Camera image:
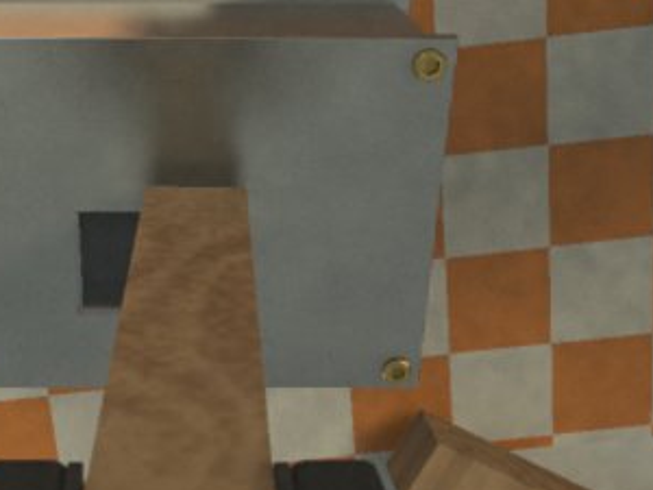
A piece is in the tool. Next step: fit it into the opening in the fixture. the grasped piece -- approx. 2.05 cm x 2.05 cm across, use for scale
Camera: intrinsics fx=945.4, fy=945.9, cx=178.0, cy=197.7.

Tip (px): (195, 233)
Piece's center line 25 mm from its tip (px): (193, 285)
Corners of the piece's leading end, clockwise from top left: (146, 186), (246, 187), (243, 278), (147, 277)
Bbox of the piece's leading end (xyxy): [146, 186, 246, 278]
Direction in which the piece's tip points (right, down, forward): [0.04, -0.35, 0.94]
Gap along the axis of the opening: 7.1 mm
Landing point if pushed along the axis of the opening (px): (195, 219)
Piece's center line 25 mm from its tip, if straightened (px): (198, 291)
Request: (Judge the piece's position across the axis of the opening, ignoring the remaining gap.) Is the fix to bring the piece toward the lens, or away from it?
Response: Away from the lens, 11.2 mm.
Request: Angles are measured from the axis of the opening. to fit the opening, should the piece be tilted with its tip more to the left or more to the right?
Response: left
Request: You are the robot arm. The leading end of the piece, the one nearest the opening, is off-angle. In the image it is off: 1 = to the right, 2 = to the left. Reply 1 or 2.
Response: 1
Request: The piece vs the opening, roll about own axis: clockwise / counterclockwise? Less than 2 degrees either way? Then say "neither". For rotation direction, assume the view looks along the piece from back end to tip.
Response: neither
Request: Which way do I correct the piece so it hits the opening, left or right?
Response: left
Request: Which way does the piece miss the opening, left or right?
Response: right
